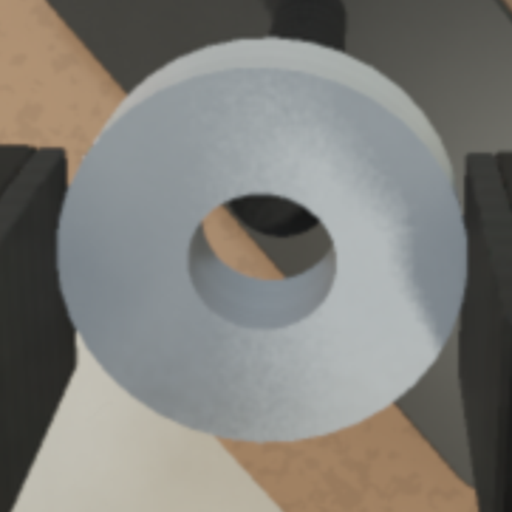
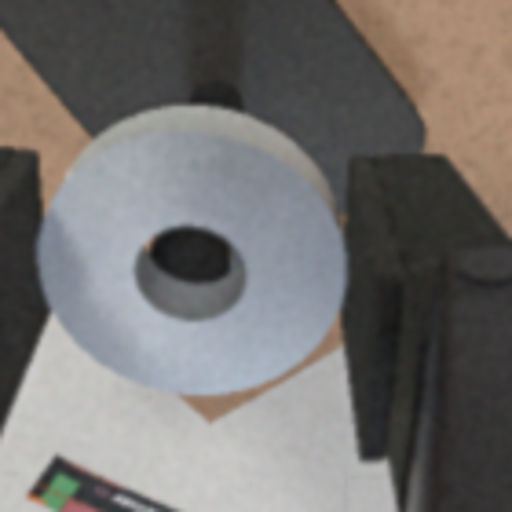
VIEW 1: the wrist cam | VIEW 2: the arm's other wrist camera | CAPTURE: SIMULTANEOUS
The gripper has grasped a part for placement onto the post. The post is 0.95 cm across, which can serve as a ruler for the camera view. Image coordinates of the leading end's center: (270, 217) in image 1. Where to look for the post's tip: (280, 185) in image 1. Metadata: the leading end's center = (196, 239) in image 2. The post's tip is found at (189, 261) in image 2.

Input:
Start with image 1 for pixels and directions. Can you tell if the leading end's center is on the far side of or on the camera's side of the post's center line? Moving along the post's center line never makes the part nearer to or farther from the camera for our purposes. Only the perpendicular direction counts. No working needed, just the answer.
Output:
far side
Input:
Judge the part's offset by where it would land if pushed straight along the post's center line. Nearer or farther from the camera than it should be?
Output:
farther
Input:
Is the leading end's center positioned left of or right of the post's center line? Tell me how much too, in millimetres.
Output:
left, 0.3 mm
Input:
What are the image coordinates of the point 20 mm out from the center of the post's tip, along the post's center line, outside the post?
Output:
(257, 314)
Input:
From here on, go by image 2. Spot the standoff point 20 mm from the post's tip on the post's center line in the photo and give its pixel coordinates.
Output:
(171, 367)
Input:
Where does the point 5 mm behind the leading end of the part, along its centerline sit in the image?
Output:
(192, 262)
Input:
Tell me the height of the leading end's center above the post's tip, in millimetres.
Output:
0.1 mm
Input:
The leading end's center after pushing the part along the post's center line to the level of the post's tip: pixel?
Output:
(196, 239)
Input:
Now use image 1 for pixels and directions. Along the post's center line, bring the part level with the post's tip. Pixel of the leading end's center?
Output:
(270, 217)
